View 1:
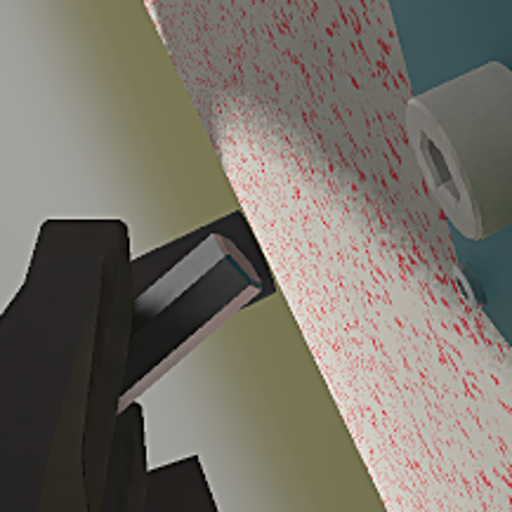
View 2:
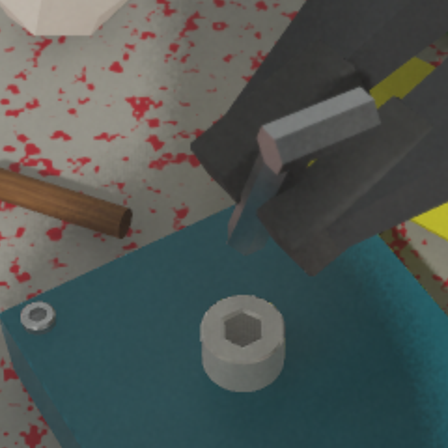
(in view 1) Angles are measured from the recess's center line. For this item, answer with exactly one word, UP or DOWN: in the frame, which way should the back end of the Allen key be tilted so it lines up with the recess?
UP

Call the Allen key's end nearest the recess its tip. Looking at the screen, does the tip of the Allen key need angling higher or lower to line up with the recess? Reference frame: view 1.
Lower

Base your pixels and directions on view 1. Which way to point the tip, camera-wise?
Away from the camera.

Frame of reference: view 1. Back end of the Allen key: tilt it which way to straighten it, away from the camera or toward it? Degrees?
Toward the camera, 13°

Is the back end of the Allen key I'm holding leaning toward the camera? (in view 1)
No.

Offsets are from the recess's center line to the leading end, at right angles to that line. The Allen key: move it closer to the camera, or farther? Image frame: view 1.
Farther

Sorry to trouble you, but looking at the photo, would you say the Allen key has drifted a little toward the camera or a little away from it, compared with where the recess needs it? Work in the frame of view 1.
toward
